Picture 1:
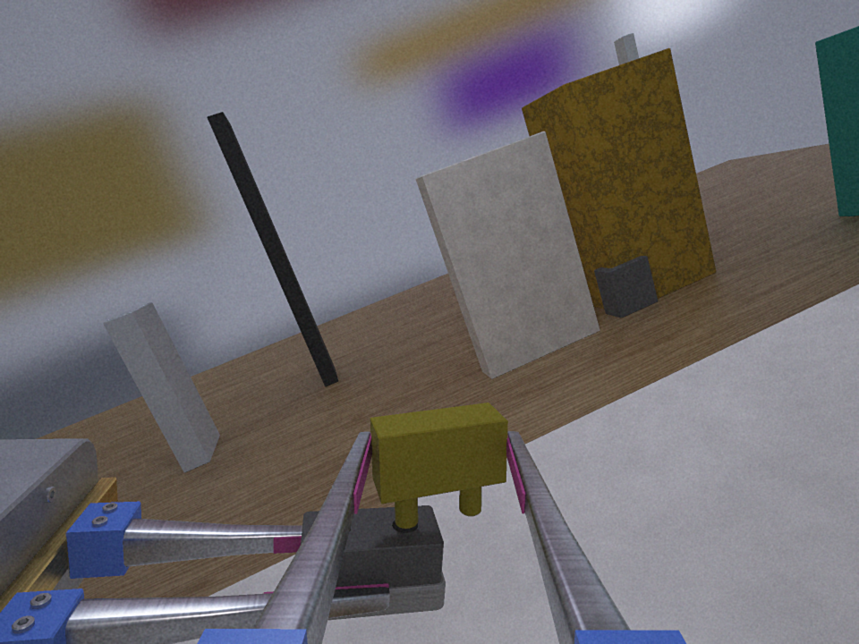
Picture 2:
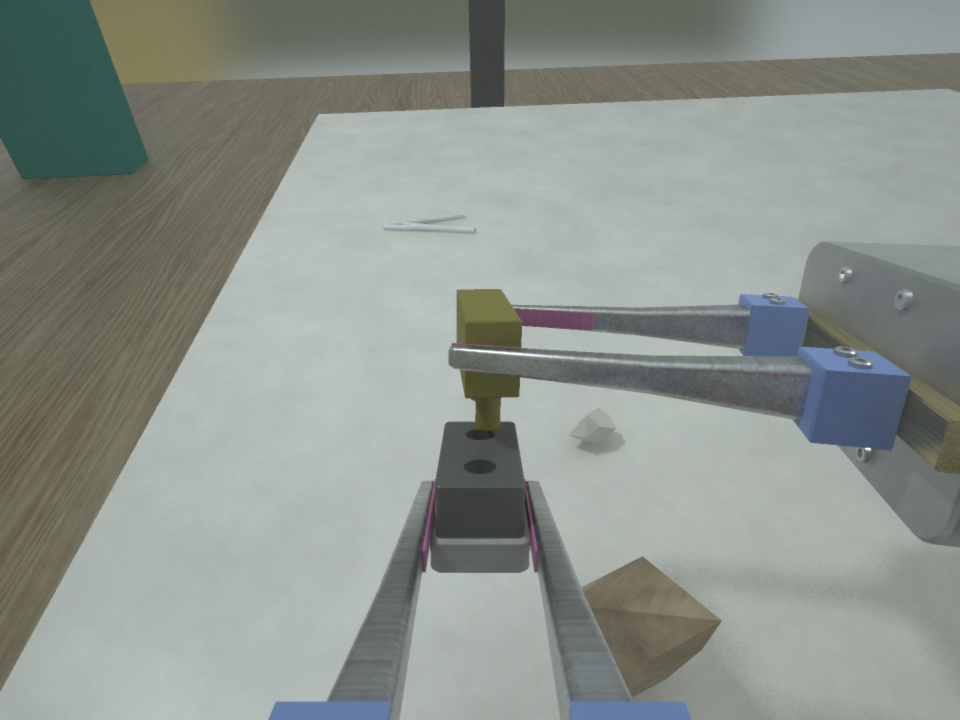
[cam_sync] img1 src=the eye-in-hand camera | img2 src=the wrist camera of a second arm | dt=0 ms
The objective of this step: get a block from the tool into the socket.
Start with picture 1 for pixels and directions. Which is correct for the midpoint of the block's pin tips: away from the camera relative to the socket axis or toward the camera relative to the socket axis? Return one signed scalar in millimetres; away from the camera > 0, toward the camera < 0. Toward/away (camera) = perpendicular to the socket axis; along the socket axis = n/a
2.6
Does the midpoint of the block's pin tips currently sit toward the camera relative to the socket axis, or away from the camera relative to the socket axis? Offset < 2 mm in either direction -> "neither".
Away
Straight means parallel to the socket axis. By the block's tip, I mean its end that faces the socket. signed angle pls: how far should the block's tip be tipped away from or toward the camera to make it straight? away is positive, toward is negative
-2°
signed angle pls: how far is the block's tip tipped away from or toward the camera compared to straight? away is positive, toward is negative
+2°
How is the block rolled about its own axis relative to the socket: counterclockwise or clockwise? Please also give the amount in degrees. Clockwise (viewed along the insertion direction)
Counterclockwise, 6°
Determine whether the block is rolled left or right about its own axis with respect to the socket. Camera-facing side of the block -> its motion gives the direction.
Right
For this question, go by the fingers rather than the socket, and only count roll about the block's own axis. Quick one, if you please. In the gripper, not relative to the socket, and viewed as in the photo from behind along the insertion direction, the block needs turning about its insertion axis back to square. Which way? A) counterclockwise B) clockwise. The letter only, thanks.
B
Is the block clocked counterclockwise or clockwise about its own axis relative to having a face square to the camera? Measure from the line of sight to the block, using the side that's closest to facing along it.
Counterclockwise
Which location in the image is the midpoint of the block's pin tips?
(439, 516)
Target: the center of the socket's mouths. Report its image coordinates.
(371, 526)
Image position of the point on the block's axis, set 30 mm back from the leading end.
(438, 435)
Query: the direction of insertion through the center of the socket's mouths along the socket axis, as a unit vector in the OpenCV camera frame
[-0.06, 0.98, 0.21]
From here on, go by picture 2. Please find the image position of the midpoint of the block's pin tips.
(483, 411)
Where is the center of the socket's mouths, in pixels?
(480, 449)
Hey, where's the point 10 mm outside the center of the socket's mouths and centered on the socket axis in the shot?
(480, 416)
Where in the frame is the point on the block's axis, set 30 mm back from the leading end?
(485, 321)
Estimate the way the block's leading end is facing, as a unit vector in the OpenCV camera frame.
[-0.01, 0.95, 0.32]
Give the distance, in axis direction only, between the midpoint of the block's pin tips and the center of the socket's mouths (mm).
3.2 mm
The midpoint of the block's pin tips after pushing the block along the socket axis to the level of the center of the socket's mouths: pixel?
(483, 421)
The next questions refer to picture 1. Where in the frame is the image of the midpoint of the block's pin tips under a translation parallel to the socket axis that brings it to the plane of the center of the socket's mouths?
(438, 525)
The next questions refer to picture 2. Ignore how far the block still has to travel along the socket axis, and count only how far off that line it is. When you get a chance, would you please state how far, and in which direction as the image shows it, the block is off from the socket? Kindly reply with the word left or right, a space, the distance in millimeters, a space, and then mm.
right 1.1 mm
